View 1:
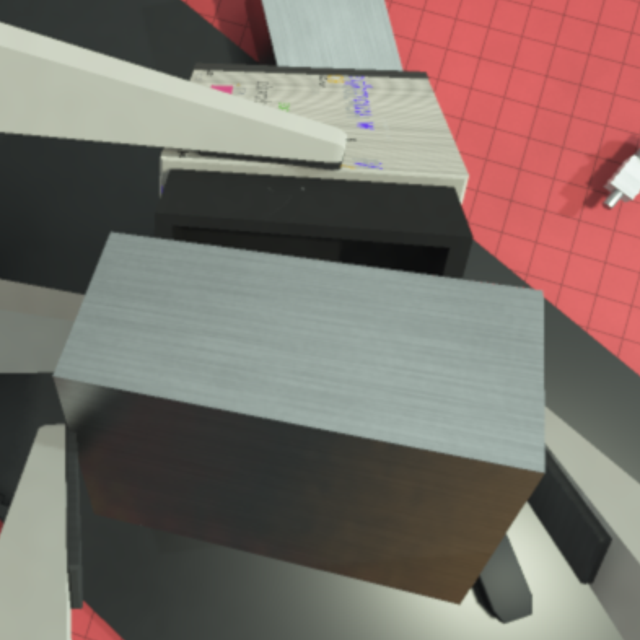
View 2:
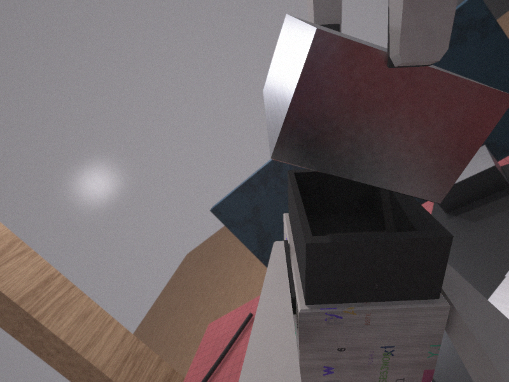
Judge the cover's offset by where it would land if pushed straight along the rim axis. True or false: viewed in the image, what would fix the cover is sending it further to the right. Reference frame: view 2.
True

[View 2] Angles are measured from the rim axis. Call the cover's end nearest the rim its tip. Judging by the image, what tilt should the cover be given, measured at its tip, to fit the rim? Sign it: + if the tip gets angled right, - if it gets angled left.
21°

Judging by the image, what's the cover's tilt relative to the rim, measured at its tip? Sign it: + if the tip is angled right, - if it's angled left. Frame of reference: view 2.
-21°
